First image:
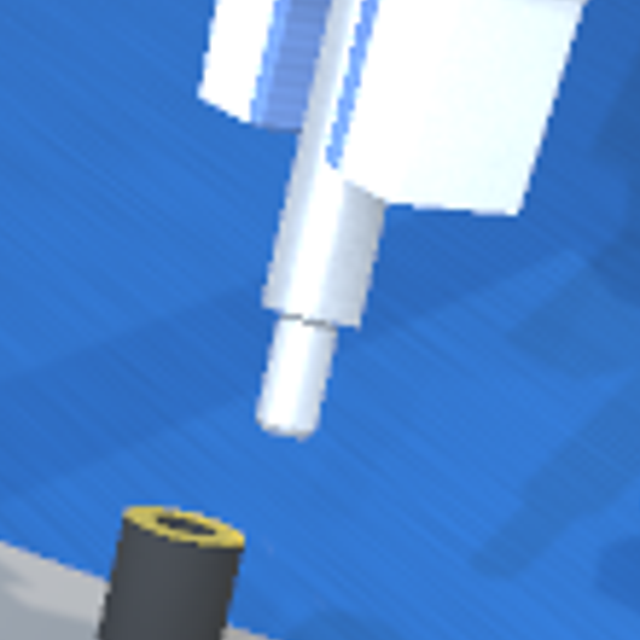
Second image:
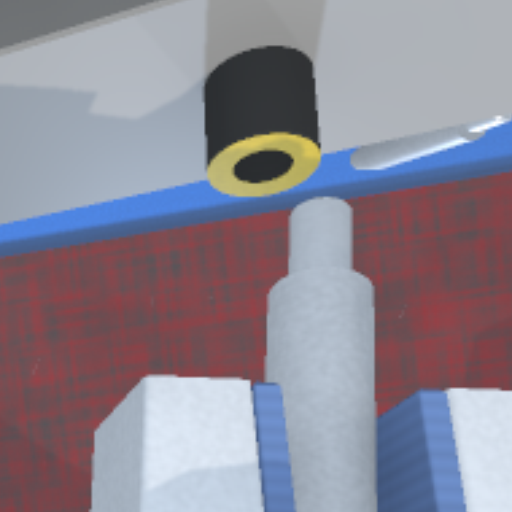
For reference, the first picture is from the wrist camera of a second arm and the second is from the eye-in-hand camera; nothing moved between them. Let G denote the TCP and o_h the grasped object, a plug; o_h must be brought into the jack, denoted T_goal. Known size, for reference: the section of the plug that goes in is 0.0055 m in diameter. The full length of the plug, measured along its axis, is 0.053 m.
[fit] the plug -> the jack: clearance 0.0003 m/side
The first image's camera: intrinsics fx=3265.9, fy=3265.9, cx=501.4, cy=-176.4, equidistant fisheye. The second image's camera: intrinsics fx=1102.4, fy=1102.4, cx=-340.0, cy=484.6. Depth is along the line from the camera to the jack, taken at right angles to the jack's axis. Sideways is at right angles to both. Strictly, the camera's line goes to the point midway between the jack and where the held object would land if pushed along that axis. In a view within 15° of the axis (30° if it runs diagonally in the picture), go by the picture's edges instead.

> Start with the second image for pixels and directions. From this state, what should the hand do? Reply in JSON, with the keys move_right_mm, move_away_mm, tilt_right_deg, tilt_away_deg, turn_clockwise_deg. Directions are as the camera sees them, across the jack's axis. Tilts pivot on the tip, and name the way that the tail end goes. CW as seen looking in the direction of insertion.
{"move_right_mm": -5.1, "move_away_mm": 4.8, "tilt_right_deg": 4, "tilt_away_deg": 6, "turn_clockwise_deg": 0}
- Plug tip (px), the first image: x=283, y=433
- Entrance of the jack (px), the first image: x=185, y=525
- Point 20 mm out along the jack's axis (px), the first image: x=233, y=315
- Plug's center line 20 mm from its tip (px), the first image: x=332, y=220
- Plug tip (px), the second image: x=320, y=209
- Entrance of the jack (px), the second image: x=262, y=166
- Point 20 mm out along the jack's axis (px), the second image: x=272, y=321
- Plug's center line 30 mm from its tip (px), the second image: x=318, y=461
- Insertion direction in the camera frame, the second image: [0.14, -0.93, 0.35]
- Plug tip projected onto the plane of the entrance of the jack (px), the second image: x=314, y=129
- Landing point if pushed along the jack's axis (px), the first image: x=258, y=538
